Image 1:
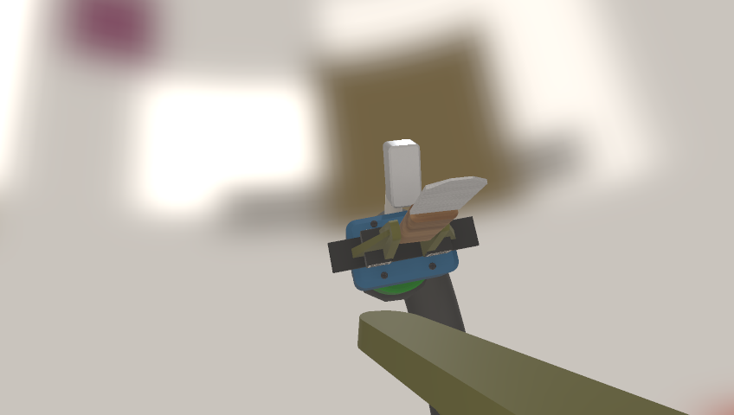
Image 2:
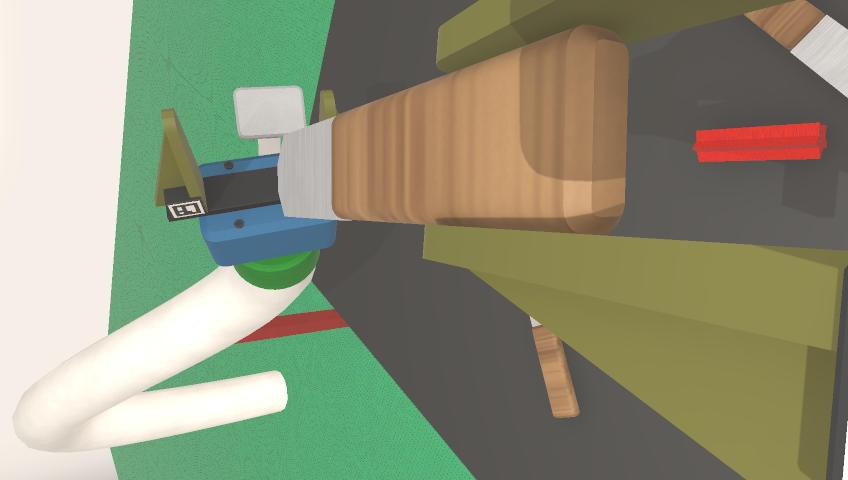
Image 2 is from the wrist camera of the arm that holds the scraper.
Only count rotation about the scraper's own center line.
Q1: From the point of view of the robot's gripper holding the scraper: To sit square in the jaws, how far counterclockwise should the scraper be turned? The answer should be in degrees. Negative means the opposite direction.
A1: -4
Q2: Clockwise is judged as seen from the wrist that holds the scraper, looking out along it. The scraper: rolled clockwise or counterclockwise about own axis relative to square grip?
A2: counterclockwise
